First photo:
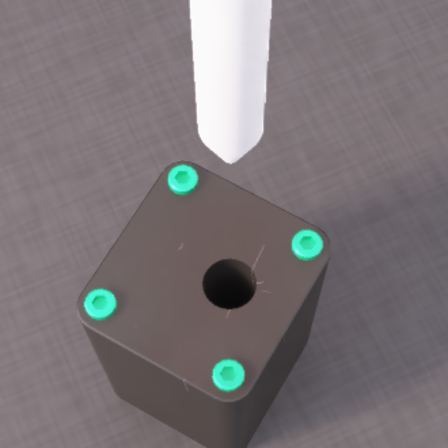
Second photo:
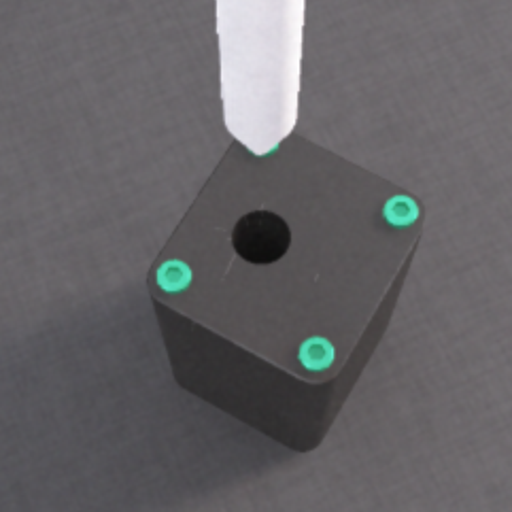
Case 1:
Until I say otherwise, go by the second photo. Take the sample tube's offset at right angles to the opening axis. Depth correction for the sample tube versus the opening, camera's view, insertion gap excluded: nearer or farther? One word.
farther
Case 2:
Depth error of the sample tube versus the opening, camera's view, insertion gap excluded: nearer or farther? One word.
nearer
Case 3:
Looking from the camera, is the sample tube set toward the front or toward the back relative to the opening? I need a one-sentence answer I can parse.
It is set toward the front.
